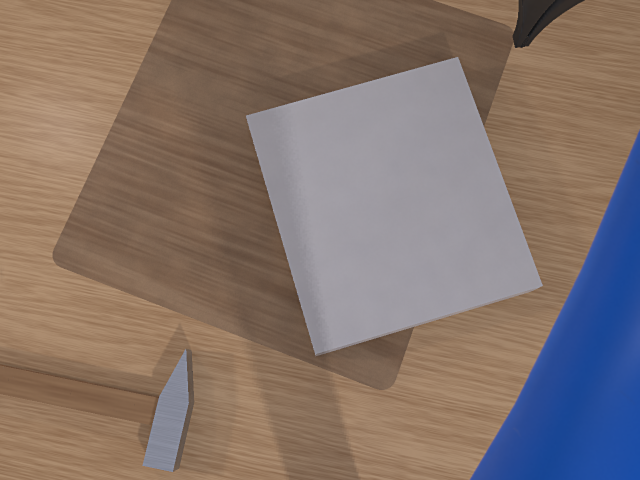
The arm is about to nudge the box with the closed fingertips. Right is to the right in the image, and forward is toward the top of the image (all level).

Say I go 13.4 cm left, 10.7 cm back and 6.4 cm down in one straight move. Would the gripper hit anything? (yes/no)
yes
